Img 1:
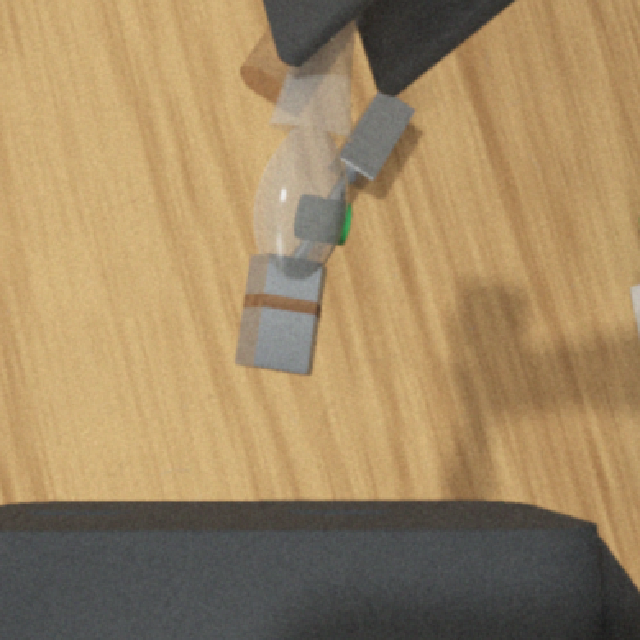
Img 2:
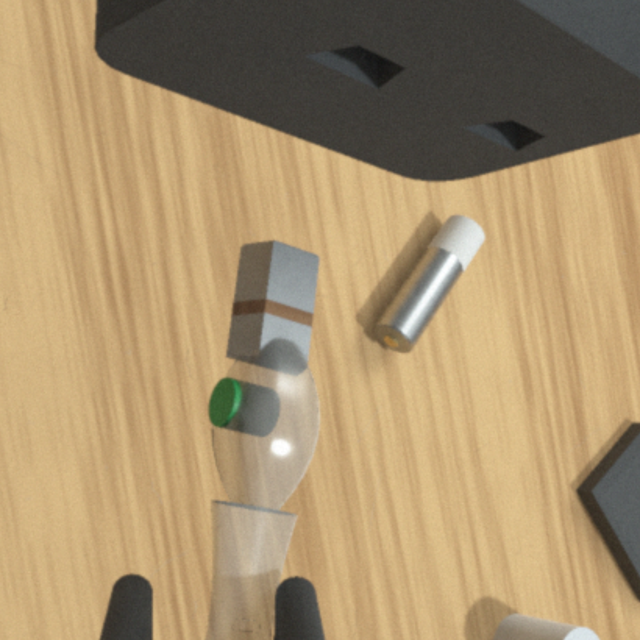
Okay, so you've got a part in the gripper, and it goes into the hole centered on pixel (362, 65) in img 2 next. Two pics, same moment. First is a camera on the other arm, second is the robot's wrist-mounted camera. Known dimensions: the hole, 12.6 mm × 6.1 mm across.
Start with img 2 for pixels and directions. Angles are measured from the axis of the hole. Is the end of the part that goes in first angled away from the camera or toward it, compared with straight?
away
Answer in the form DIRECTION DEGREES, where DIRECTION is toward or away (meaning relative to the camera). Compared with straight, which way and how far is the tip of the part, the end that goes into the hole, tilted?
away 6.0
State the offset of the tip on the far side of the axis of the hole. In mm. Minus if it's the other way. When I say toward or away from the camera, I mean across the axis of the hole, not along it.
18.0
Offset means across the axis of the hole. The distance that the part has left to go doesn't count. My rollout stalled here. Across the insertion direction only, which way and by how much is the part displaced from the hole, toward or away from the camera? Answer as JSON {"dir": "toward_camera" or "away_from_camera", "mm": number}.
{"dir": "away_from_camera", "mm": 18.0}
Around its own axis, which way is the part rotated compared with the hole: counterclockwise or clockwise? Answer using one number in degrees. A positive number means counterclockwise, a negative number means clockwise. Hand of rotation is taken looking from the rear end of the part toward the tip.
10.5
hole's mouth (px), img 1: (339, 512)
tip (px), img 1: (276, 370)
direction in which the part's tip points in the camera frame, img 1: [-0.14, 0.98, -0.14]
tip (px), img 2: (286, 251)
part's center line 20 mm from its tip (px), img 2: (267, 403)
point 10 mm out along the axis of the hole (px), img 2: (362, 150)
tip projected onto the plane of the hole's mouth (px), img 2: (288, 124)
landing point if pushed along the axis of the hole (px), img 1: (276, 501)
